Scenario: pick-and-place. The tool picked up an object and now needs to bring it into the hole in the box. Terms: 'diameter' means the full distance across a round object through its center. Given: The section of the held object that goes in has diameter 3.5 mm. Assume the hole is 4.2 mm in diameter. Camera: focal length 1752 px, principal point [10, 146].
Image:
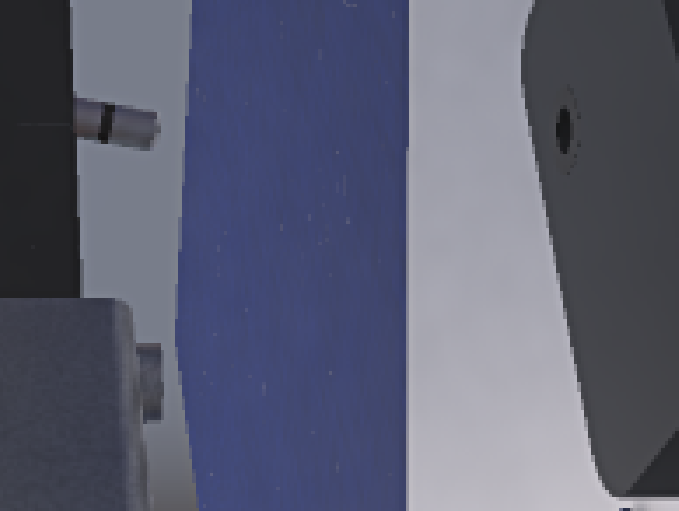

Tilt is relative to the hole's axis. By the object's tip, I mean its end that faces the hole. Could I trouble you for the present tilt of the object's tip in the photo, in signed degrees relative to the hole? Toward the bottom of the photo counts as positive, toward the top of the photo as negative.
+11°
